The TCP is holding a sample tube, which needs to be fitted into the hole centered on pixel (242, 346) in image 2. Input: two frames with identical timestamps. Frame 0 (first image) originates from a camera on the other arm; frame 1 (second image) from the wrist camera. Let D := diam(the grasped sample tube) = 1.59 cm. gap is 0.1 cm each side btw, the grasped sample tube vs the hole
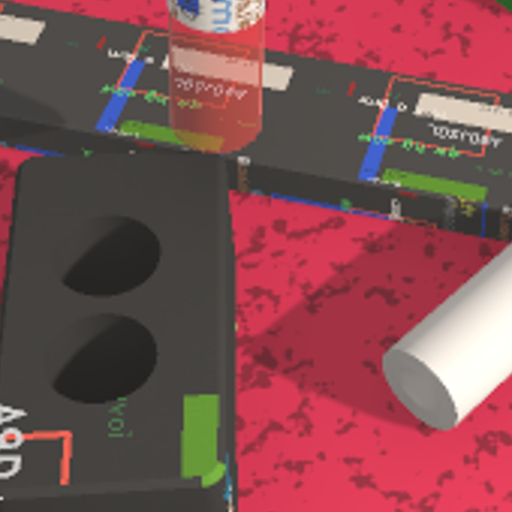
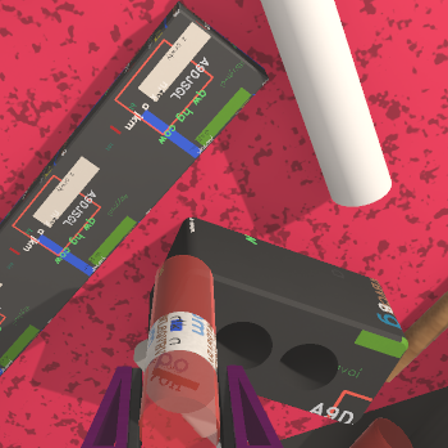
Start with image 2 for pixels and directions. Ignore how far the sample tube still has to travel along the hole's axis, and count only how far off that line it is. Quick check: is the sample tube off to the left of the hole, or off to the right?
It's off to the left.
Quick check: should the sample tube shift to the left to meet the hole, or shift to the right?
It should shift to the right.
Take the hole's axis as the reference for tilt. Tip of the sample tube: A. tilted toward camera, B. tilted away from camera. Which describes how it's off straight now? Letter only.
B
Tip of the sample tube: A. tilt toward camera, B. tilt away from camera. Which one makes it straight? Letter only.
A
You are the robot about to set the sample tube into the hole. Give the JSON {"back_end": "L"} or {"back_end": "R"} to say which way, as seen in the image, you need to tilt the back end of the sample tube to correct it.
{"back_end": "R"}
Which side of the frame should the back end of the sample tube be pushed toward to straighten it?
Right
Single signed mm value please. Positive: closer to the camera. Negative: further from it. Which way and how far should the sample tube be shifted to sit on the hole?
-28
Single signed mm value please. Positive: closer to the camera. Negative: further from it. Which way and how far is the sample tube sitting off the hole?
28
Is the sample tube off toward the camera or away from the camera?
toward the camera
